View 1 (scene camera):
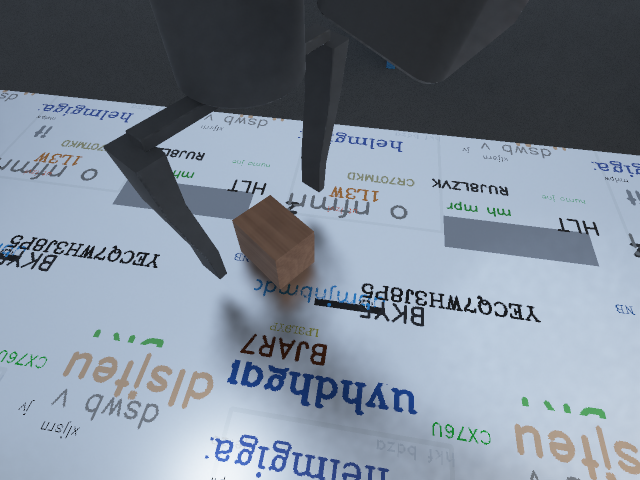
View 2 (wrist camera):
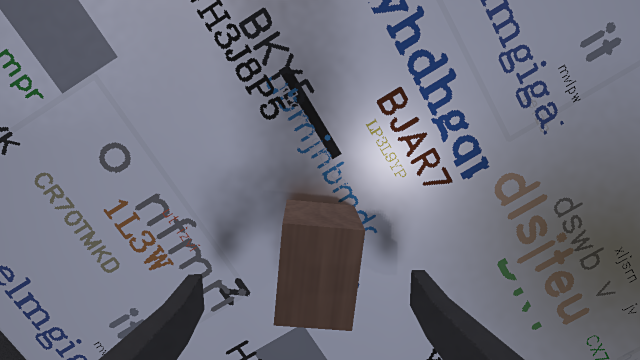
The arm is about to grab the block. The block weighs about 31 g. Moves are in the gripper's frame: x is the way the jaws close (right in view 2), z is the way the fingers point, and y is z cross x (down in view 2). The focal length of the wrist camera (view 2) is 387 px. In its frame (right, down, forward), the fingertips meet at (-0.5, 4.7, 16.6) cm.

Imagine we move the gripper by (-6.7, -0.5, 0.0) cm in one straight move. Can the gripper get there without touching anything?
No.
